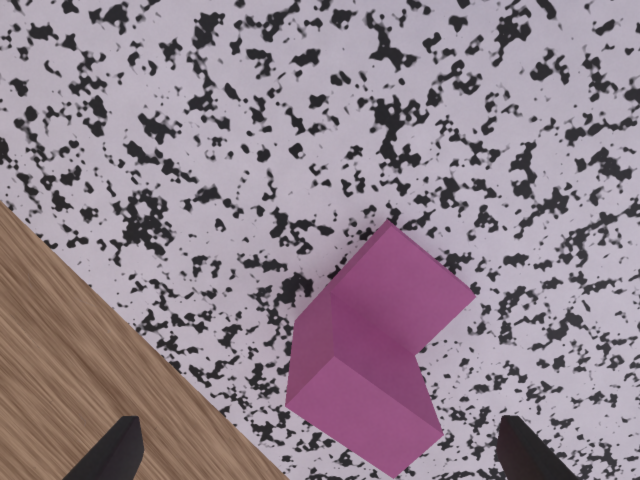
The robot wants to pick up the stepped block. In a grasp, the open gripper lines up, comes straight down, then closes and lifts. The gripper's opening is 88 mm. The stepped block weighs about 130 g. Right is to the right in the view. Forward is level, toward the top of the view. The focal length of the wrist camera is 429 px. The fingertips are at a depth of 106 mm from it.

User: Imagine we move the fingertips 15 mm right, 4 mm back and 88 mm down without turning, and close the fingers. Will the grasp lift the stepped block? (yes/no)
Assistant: no
